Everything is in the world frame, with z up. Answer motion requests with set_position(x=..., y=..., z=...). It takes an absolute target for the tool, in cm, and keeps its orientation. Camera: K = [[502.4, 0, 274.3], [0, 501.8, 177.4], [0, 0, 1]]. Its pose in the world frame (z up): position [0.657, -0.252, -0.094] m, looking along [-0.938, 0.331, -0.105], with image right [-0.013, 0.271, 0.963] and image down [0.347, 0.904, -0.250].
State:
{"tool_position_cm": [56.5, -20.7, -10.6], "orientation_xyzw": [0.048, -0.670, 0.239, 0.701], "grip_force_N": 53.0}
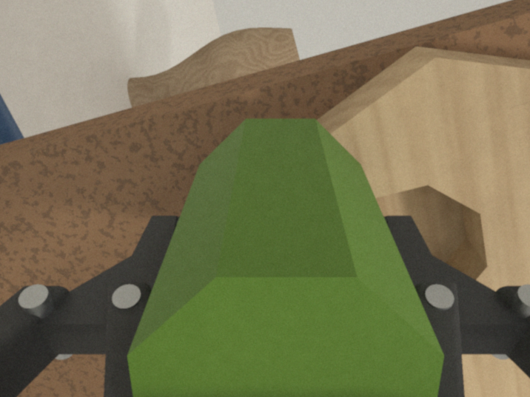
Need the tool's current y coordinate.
-20.7
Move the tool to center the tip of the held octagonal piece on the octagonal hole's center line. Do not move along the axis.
set_position(x=56.4, y=-18.0, z=-7.9)
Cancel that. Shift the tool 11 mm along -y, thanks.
set_position(x=56.5, y=-21.8, z=-10.6)
